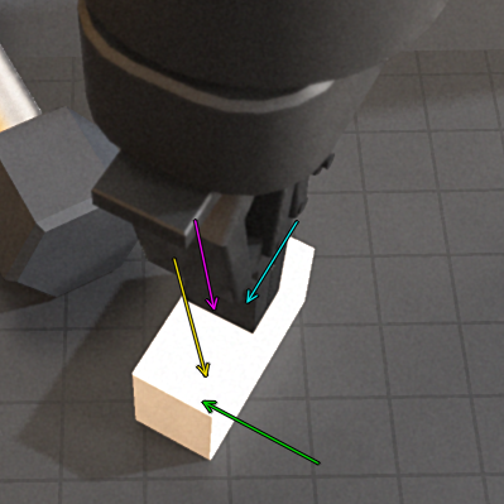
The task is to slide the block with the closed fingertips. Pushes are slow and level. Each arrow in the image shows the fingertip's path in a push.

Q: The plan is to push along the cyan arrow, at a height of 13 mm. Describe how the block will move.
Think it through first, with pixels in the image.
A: The push goes from [296, 221] to [247, 301].
In the image, it goes mostly down.
The center of mass is at [223, 335]. Projected to the push's height, it's at [223, 342].
The push's line passes through the center of mass.
Pushing down, through the center of mass, slides it with almost no turn.
Answer: It slides along with almost no turn.
